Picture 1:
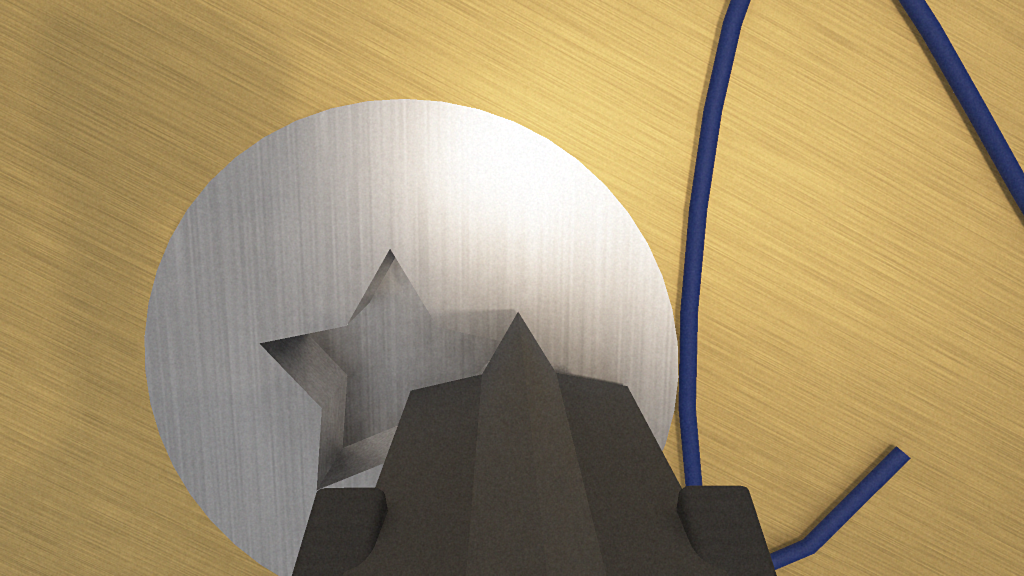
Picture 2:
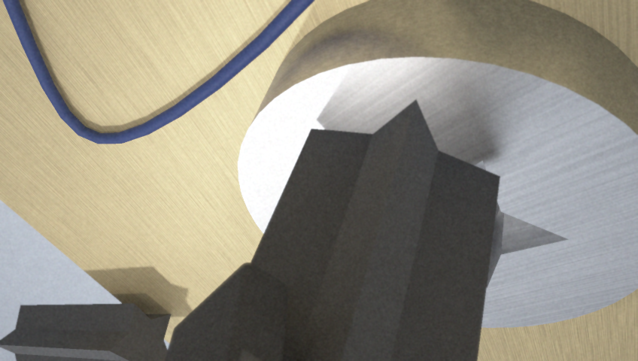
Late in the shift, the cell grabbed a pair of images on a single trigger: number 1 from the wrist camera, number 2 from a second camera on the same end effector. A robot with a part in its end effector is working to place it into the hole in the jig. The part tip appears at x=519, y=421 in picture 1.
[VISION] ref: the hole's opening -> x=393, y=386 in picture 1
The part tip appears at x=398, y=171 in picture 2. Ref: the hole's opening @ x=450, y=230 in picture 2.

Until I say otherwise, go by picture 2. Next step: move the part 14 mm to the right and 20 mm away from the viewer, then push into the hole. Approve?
Yes. It's already straight, so go ahead.
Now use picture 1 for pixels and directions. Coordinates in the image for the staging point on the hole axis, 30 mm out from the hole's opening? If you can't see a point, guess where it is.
x=357, y=451
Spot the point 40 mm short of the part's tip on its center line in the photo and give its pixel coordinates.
x=527, y=532
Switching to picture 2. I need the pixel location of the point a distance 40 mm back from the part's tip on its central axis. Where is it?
x=349, y=341
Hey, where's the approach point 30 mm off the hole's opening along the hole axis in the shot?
x=432, y=347
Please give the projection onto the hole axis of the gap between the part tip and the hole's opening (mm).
2 mm
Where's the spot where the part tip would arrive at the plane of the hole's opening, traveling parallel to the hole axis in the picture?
x=399, y=164
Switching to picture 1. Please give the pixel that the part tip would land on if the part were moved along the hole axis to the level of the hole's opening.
x=519, y=417
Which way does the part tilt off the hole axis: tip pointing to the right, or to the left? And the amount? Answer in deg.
left, 2 degrees
